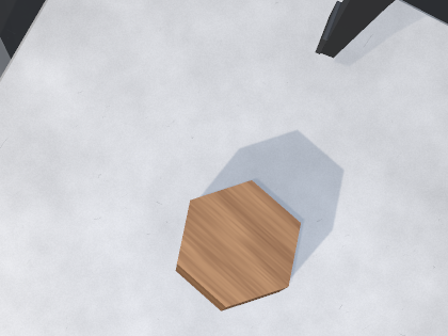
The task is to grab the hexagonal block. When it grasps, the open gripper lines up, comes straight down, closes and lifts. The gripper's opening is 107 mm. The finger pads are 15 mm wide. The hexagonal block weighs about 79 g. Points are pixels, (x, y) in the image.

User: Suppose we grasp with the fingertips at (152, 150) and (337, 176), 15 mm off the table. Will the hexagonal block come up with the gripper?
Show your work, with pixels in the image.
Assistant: Way in: clear.
Between the pads: nothing. They close 7 mm to the side of it.
Answer: No.
